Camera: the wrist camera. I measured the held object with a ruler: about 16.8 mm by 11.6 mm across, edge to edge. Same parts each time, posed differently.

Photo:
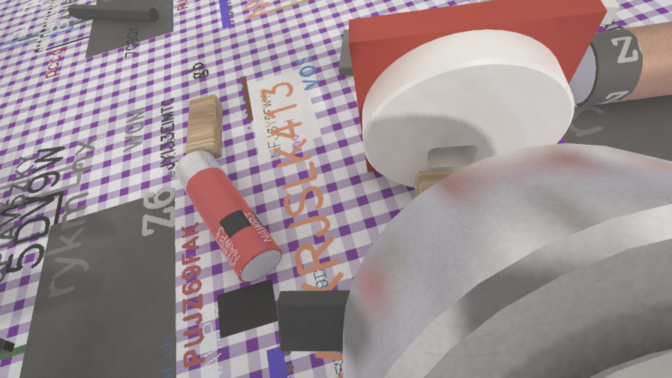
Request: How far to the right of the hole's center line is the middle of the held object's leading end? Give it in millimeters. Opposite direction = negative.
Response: -8.1

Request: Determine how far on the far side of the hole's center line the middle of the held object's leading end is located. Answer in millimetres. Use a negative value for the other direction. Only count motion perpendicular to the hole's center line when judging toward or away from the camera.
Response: +12.7

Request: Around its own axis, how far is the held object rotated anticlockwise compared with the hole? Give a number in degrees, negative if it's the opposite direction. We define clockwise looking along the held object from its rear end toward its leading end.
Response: -6

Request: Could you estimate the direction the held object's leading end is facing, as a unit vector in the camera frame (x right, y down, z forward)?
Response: [0.00, -0.85, 0.52]

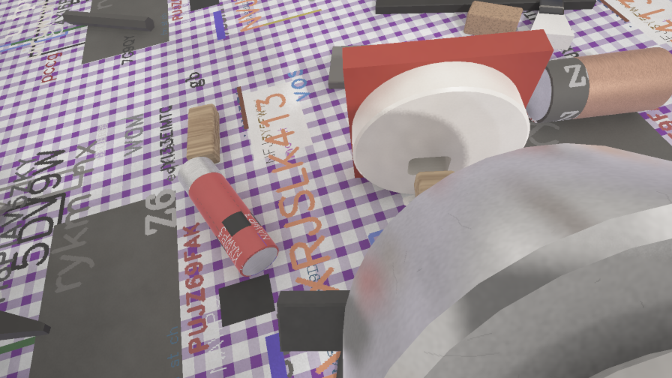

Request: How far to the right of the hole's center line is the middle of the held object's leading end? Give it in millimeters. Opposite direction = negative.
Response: +1.4

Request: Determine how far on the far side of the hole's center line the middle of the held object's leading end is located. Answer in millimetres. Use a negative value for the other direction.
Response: -5.0

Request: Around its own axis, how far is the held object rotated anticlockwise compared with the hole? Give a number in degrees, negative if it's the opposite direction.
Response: -3

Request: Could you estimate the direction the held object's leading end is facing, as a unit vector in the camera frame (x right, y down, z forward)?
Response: [-0.01, -0.85, 0.52]

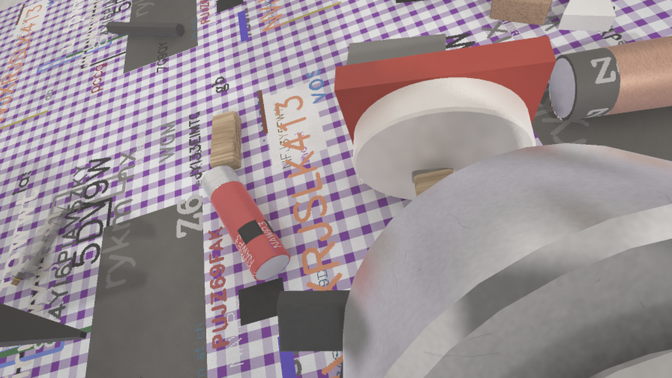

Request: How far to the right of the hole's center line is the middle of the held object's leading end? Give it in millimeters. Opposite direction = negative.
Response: +0.5

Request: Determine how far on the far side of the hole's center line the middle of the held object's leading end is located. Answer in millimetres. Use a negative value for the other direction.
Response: -6.3

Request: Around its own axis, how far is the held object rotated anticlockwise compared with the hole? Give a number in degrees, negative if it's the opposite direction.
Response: +7

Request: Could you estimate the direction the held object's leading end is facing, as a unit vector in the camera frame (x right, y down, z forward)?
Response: [0.00, -0.85, 0.52]
